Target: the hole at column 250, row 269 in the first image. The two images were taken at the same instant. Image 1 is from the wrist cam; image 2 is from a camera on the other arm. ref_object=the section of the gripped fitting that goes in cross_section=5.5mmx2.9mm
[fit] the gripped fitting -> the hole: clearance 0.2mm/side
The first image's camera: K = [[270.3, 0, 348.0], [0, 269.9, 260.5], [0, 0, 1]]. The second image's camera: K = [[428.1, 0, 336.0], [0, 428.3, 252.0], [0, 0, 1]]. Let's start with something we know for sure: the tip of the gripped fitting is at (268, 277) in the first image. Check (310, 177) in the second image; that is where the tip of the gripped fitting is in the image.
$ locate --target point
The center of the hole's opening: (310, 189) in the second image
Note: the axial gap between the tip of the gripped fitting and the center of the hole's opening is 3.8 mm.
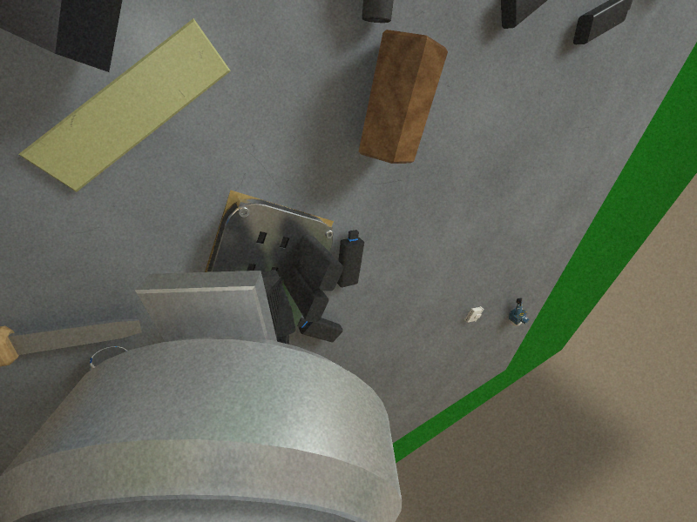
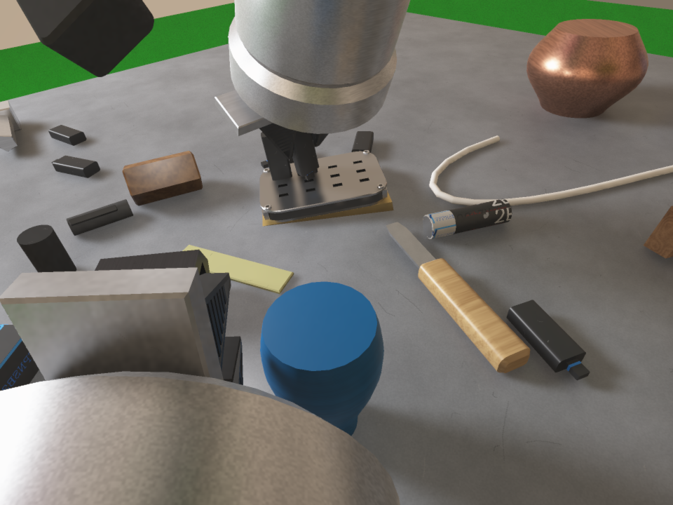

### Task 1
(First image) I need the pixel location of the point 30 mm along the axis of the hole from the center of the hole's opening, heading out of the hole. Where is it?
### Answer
(266, 304)
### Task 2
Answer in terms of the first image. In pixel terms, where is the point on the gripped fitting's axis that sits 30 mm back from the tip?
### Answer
(279, 309)
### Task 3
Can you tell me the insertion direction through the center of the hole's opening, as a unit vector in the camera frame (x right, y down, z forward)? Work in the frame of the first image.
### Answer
[-0.49, -0.47, 0.73]
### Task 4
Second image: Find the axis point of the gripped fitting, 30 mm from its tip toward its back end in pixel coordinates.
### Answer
(300, 139)
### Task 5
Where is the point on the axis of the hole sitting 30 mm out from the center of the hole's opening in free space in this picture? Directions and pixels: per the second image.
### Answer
(302, 147)
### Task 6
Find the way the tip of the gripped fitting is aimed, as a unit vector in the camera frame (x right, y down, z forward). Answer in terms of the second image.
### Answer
[0.15, 0.64, 0.75]
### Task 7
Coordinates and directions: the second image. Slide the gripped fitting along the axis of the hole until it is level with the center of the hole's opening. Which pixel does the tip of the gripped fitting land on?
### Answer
(311, 182)
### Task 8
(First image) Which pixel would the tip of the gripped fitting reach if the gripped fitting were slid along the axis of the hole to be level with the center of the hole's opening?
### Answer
(266, 273)
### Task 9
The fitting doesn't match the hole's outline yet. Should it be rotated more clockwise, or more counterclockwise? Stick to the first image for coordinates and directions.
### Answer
It should be rotated more clockwise.
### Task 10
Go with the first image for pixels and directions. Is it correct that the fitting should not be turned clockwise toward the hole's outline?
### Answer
No
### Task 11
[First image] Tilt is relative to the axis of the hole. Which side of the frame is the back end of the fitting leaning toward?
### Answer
Left
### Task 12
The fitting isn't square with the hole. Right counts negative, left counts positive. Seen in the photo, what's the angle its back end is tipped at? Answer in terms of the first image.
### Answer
5°
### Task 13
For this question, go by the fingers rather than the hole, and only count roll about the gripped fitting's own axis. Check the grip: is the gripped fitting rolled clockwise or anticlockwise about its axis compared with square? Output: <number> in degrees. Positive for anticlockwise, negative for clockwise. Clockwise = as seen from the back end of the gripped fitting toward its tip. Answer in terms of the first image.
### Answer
0
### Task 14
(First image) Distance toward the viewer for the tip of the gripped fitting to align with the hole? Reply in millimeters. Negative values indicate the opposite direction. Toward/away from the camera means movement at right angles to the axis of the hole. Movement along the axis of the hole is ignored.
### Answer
6.1
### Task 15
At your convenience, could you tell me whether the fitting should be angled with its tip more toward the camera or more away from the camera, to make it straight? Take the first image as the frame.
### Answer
Toward
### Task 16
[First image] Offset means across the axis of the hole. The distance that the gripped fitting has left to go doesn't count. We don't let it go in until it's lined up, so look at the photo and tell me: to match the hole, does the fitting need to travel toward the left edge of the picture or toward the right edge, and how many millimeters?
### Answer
Toward the left edge, 5.9 mm
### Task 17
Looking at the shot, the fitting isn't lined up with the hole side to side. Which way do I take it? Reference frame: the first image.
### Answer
Left
